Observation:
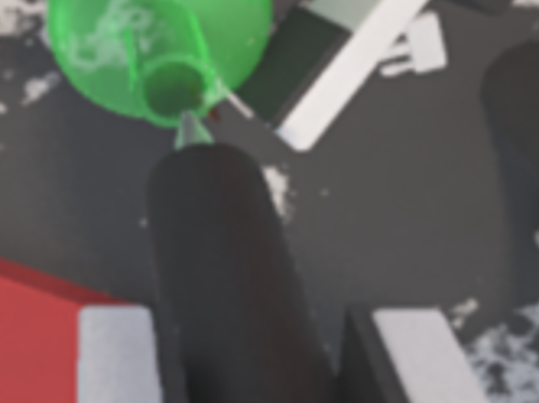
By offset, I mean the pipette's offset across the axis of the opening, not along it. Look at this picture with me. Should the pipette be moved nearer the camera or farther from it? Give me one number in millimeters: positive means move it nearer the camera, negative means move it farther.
+2.1 mm
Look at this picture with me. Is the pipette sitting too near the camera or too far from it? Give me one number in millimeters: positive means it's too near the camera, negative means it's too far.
-2.1 mm
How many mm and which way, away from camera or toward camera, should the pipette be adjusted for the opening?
2.1 mm toward the camera.
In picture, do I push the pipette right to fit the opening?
No
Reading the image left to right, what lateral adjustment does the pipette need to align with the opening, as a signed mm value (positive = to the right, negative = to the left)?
-1.1 mm
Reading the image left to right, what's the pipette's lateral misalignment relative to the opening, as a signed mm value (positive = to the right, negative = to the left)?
+1.1 mm
